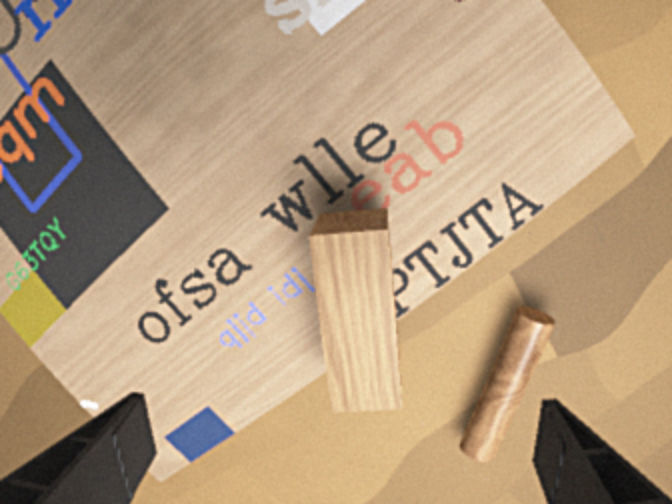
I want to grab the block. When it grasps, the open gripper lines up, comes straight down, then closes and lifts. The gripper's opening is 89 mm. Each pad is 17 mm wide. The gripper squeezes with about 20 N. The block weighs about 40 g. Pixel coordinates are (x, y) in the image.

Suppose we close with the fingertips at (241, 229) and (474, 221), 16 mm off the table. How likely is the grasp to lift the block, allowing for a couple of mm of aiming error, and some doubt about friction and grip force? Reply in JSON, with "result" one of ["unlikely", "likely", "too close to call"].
{"result": "likely"}
